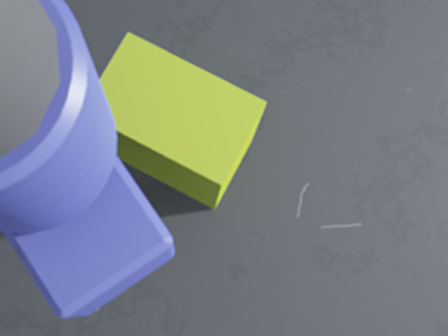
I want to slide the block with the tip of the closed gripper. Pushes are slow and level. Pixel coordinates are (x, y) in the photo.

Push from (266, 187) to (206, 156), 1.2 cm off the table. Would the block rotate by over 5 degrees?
No
